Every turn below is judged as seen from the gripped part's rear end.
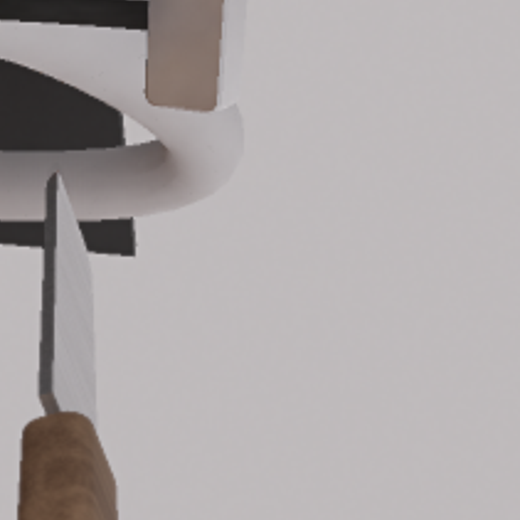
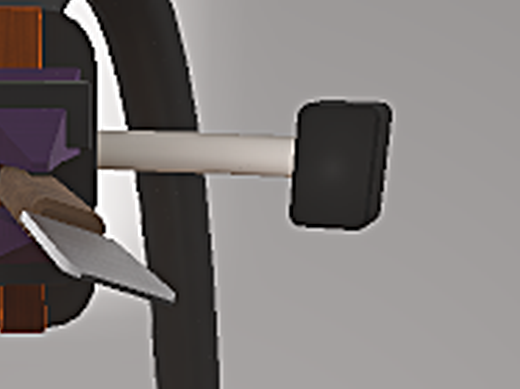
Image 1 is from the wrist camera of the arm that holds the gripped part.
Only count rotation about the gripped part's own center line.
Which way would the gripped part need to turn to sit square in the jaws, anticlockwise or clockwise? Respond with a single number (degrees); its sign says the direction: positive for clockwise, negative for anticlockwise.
18
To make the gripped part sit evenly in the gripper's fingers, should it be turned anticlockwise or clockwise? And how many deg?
clockwise, 18 degrees
